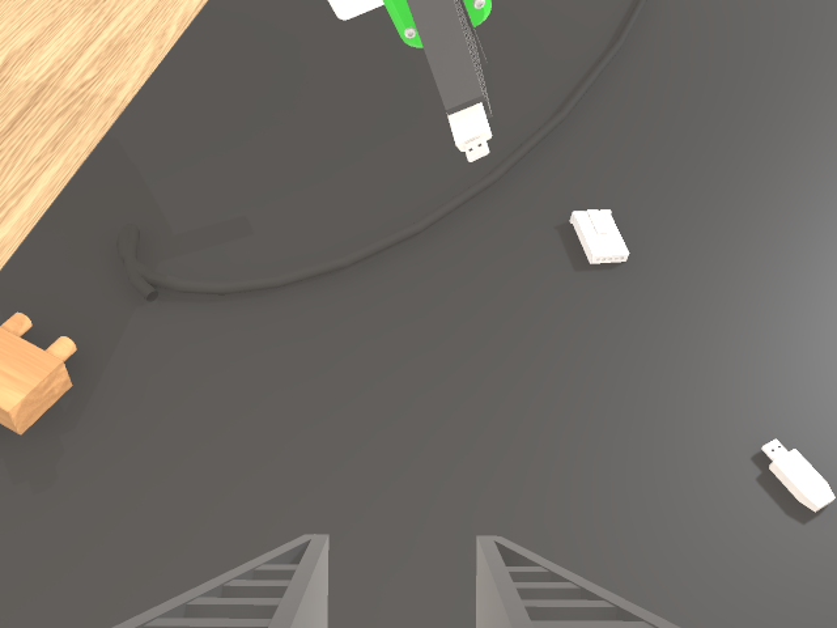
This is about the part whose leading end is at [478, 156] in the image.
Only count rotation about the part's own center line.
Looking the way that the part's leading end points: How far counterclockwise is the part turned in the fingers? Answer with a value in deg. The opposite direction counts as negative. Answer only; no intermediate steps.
-7.7
